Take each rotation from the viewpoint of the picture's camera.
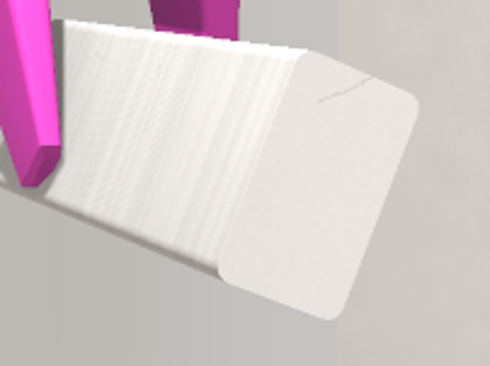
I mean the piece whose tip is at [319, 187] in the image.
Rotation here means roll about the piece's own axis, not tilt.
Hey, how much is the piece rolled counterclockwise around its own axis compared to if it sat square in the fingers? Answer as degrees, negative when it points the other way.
-20
